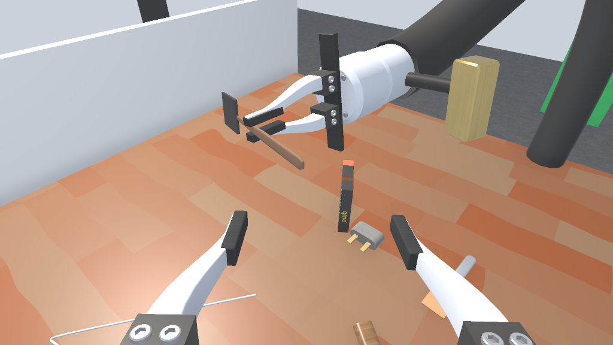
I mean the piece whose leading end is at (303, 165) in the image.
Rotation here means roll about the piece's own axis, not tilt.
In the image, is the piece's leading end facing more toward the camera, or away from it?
toward

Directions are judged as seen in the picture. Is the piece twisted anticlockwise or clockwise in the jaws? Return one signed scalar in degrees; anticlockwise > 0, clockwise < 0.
-8

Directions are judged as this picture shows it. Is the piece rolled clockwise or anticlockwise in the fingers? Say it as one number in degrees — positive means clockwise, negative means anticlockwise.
8
